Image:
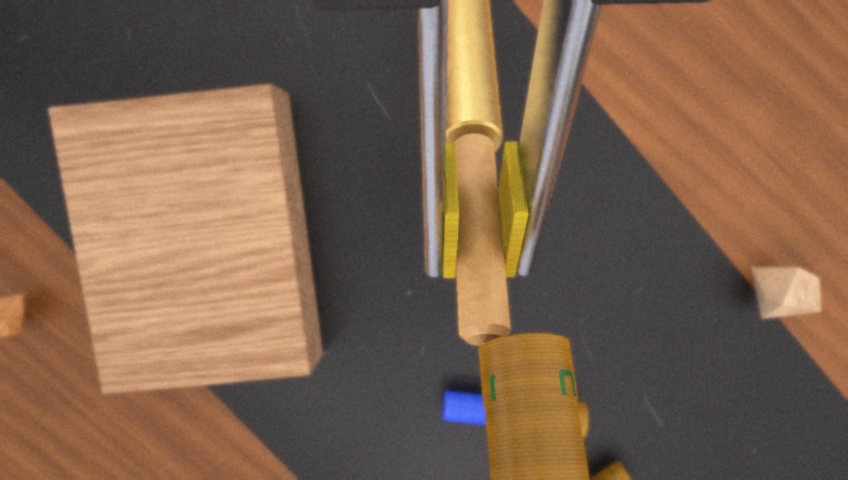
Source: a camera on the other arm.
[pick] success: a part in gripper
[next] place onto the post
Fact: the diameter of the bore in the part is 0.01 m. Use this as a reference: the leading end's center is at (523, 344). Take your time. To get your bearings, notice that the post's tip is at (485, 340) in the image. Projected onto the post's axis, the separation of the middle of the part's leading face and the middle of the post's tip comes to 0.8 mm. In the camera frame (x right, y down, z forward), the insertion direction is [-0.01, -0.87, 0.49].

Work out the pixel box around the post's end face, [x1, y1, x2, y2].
[467, 333, 503, 346]
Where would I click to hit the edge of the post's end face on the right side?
(503, 339)
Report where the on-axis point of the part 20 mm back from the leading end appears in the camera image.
(537, 464)
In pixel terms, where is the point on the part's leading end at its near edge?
(523, 333)
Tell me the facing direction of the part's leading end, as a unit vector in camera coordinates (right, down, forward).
[-0.04, -0.91, 0.42]
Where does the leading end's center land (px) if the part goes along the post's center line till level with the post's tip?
(522, 340)
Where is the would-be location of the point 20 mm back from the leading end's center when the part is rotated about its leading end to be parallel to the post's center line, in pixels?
(535, 463)
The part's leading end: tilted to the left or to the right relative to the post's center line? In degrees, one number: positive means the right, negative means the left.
-1
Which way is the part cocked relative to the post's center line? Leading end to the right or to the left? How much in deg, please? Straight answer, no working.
left, 1°
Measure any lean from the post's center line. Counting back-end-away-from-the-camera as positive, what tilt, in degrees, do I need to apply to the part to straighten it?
-5 degrees
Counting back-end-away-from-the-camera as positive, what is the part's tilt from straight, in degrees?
5 degrees
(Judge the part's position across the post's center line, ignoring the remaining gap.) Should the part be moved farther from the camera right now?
No
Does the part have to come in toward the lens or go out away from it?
in
